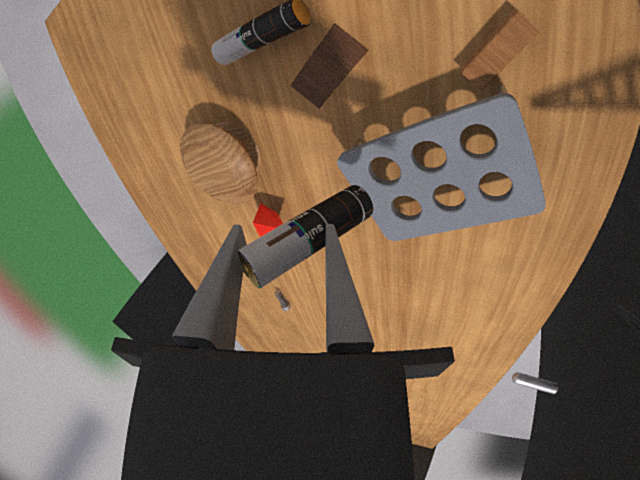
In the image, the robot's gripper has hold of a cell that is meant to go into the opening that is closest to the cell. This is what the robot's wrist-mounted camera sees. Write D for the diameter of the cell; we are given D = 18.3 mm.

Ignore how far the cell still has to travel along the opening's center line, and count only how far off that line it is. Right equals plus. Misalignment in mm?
-4.3 mm

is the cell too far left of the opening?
yes

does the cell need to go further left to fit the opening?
no

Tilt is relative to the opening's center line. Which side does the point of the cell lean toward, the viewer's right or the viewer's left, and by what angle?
The viewer's right, 25°

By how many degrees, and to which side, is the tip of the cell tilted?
25° to the right
